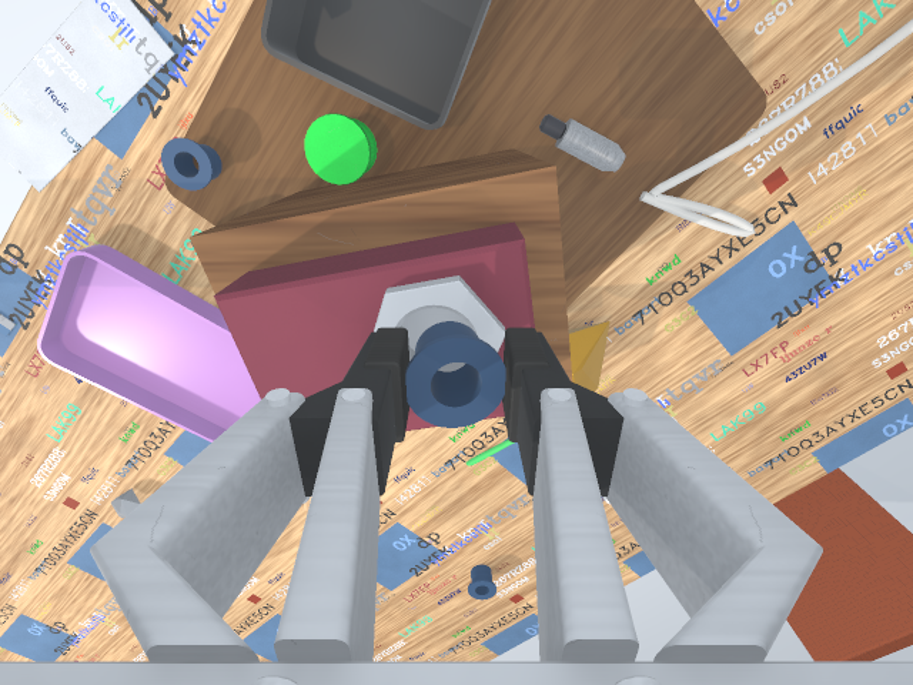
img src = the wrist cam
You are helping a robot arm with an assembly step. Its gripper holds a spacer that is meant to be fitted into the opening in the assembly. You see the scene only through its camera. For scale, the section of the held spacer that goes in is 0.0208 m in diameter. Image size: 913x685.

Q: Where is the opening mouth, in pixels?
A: [435, 345]

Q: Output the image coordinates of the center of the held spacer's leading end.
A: [448, 352]

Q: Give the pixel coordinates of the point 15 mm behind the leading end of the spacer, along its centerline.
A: [454, 375]

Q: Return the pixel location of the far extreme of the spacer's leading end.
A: [446, 381]

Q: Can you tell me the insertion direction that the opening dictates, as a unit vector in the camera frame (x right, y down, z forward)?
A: [0.00, -0.44, 0.90]

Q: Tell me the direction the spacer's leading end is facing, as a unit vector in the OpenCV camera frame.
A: [-0.12, -0.42, 0.90]

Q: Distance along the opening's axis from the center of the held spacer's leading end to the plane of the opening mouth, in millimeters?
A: 8.6 mm

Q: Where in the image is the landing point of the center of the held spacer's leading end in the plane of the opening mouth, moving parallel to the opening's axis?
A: [448, 339]

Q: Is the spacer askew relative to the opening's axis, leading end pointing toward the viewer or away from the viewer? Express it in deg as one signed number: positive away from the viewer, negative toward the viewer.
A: 2

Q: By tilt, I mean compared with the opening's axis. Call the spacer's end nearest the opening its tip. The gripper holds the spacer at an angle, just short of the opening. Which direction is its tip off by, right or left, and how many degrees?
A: Left, 7 degrees

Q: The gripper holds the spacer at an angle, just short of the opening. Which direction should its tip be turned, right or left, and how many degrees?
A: Right, 7 degrees
